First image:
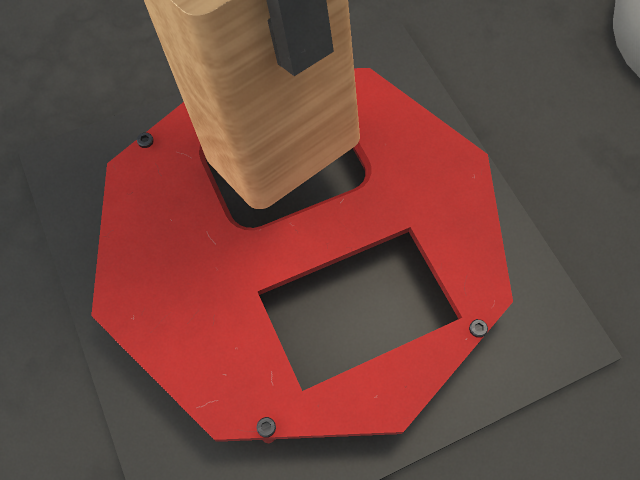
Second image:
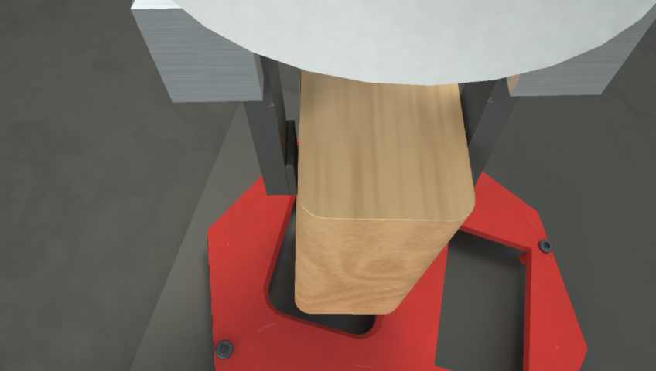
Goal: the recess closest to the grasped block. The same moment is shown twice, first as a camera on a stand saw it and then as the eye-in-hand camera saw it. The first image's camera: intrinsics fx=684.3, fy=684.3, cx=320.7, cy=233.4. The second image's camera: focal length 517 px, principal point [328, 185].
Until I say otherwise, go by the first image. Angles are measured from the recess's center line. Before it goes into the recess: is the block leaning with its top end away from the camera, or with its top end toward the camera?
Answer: away

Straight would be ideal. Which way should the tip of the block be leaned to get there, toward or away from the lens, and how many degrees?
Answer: Away from the lens, 7°

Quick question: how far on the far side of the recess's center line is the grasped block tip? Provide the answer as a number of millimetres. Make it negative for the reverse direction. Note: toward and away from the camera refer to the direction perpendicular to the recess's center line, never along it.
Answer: -1.3

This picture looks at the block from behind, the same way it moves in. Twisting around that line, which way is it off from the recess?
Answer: Counterclockwise.

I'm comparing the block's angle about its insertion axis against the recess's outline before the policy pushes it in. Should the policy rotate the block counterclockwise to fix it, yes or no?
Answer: No.
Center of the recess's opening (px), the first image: [285, 159]
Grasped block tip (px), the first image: [282, 146]
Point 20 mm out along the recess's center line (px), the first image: [283, 130]
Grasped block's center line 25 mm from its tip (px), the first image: [271, 98]
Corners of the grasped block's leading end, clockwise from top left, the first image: [200, 154], [304, 85], [366, 138], [258, 214]
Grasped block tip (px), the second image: [345, 246]
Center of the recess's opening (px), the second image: [335, 254]
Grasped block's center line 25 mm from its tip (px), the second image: [353, 220]
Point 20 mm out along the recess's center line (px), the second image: [350, 234]
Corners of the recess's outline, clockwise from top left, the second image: [301, 178], [397, 210], [374, 339], [263, 305]
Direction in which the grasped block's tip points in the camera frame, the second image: [-0.07, 0.45, 0.89]
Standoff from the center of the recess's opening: 11.5 mm
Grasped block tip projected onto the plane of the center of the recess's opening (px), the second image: [337, 257]
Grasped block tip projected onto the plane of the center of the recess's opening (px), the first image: [283, 162]

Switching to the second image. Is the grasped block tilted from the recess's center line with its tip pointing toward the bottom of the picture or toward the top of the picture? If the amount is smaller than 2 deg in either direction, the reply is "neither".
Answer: neither

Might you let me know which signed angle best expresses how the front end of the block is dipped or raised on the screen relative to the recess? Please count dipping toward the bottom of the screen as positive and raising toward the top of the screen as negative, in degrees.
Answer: -2°
